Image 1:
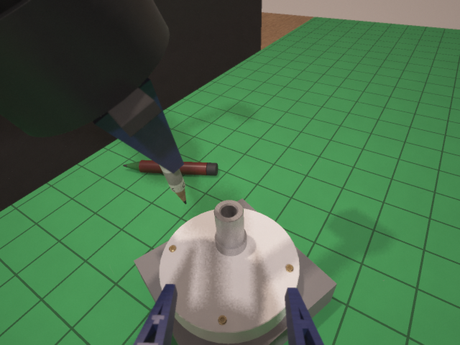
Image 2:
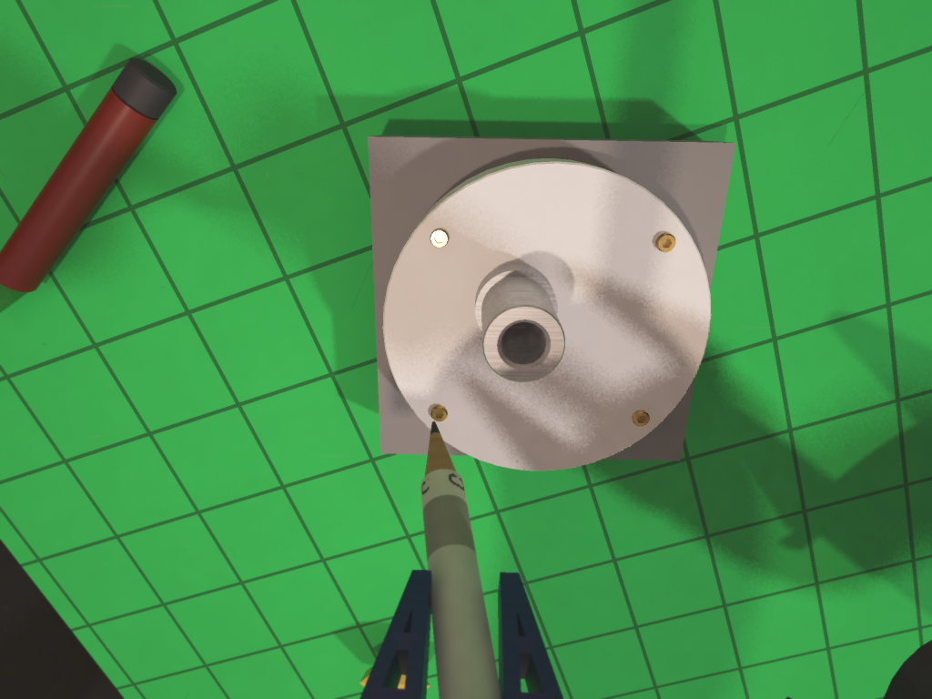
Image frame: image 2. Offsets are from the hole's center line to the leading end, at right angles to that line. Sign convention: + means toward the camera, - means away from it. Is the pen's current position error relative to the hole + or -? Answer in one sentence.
The error is -.

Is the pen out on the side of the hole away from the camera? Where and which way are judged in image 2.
Yes

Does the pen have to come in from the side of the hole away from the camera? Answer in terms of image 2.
Yes

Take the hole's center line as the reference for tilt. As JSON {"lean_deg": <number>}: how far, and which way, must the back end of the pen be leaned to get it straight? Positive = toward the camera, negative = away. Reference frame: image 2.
{"lean_deg": 10}

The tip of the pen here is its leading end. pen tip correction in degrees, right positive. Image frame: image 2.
8

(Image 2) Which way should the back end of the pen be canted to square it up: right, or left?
It should be canted left.

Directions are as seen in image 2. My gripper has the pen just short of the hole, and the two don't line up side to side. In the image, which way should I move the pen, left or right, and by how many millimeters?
Right, 25 mm
